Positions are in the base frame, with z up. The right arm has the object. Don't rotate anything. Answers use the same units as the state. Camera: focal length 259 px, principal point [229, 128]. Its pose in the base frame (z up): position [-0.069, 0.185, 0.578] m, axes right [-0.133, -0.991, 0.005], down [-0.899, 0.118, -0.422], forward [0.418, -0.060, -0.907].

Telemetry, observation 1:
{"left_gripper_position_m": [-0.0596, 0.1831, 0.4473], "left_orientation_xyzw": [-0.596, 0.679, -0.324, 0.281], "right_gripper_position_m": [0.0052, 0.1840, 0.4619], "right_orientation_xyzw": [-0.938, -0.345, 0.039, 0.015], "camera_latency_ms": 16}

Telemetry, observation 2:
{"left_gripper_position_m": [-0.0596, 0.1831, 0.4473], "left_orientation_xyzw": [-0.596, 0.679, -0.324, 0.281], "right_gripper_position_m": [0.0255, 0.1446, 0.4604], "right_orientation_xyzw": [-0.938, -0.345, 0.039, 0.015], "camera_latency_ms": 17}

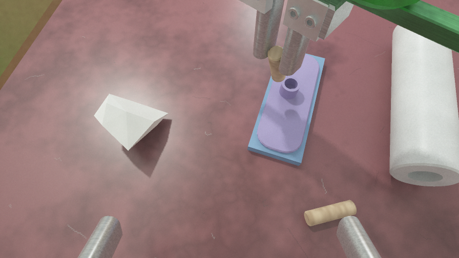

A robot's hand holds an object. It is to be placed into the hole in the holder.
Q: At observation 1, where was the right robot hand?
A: [0.0052, 0.1840, 0.4619]
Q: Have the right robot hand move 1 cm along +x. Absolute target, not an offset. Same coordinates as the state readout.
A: [0.0355, 0.1446, 0.4604]
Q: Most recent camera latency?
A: 17 ms
